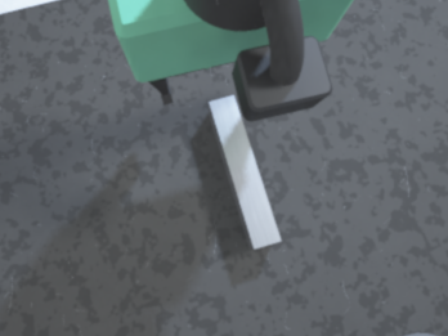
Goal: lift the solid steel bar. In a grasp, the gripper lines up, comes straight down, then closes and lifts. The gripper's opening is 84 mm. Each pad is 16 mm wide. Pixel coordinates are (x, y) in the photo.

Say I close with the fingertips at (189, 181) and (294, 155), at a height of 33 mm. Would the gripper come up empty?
Yes
